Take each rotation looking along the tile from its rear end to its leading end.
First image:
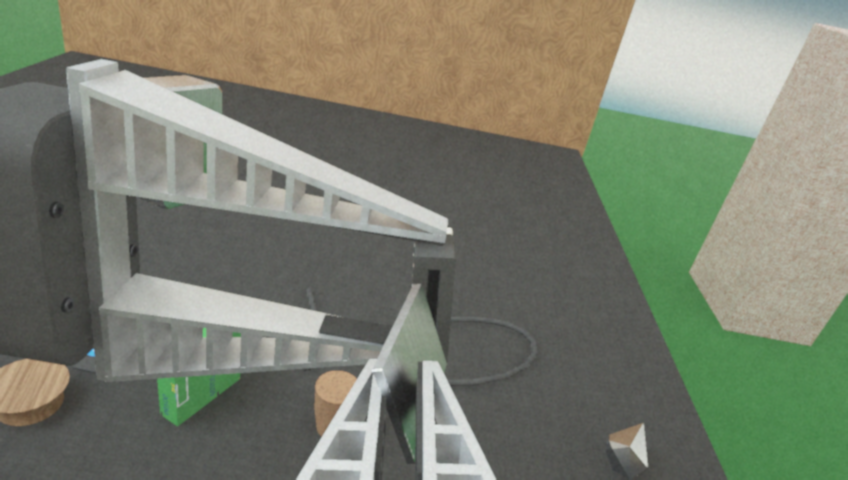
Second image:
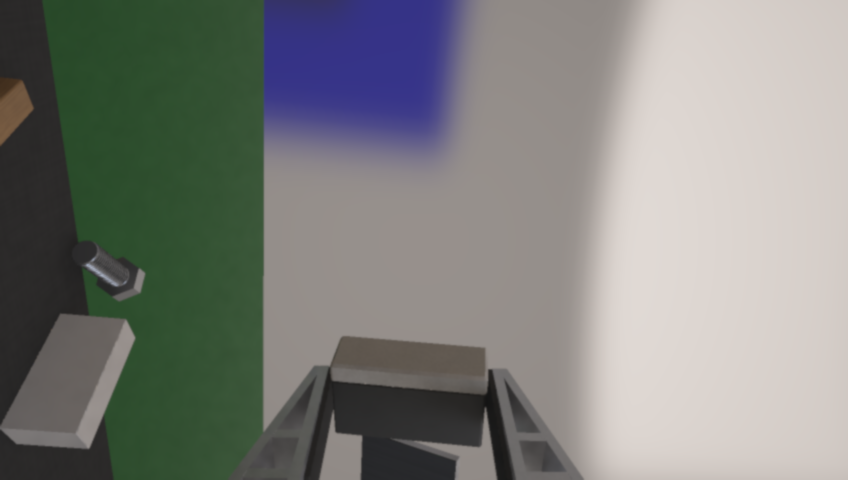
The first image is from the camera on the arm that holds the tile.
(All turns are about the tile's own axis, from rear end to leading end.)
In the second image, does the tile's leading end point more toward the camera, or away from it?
Toward

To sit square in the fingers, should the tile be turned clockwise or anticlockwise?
Clockwise

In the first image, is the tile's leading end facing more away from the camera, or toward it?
Away
